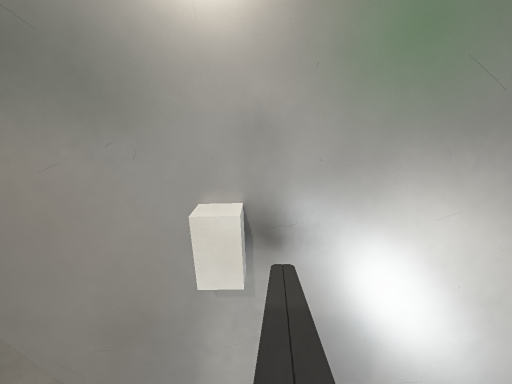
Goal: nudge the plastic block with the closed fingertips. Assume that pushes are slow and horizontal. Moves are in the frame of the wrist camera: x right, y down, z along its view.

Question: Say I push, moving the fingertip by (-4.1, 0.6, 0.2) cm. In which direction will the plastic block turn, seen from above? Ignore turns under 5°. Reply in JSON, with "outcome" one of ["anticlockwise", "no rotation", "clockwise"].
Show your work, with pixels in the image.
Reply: The push goes from (281, 268) to (214, 276).
In the image, it goes mostly left.
The center of mass is at (220, 245). Projected to the push's height, it's at (219, 249).
The push's line passes below the center of mass.
Pushing left, below the center of mass, turns it clockwise.
Answer: {"outcome": "clockwise"}
